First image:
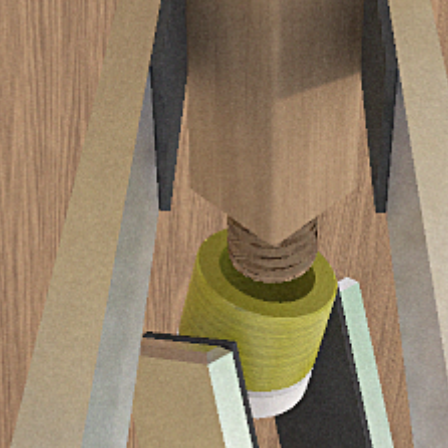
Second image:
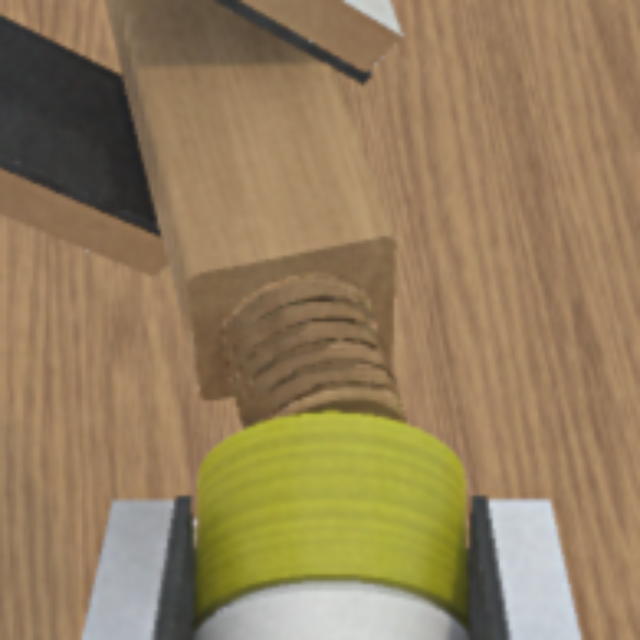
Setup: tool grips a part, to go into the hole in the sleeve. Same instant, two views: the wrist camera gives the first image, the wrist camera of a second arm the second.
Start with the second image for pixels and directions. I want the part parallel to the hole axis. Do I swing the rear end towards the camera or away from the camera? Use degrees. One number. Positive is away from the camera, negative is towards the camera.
-4
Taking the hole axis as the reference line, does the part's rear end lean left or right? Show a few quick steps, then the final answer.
Leading end at (331, 445)
50 mm back along its center line: (221, 75)
If it were straight, that would be at (331, 41)
The difference has a component of 110.7 px left
At about 9.24 px/mm, that's 110.7 / 9.24 = 12.0 mm
Its rear end leans asin(12.0 / 50) = 14° that way, so its leading end points right
So: left
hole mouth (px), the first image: (267, 269)
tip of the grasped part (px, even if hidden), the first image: (272, 251)
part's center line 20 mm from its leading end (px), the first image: (273, 163)
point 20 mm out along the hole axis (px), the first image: (293, 175)
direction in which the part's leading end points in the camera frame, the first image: [-0.01, 0.84, 0.53]
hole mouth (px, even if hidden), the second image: (331, 480)
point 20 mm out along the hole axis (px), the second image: (331, 304)
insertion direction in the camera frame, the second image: [0.00, 0.91, -0.41]
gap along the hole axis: 3.8 mm
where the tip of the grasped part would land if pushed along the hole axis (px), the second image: (331, 480)
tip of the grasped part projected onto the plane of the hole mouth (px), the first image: (267, 269)
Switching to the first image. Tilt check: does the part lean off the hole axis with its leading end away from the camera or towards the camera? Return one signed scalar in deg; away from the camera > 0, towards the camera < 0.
9
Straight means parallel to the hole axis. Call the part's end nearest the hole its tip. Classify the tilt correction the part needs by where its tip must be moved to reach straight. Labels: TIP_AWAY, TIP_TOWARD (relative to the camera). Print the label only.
TIP_TOWARD
